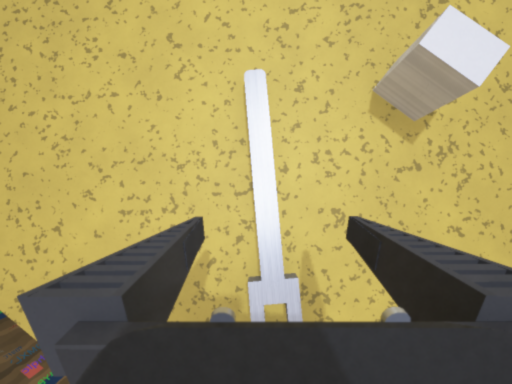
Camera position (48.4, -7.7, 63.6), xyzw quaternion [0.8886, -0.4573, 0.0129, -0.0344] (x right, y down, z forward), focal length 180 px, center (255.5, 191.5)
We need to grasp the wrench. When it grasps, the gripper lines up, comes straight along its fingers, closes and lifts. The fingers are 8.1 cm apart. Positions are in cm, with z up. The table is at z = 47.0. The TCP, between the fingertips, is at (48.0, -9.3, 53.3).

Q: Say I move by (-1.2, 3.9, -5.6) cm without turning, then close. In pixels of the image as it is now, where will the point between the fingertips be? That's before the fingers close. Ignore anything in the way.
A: (225, 204)

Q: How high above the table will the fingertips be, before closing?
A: 0.7 cm

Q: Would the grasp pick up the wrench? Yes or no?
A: No

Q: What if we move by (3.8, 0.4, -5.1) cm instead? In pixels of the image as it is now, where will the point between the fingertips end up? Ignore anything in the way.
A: (291, 181)

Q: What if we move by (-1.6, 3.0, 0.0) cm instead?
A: (216, 219)
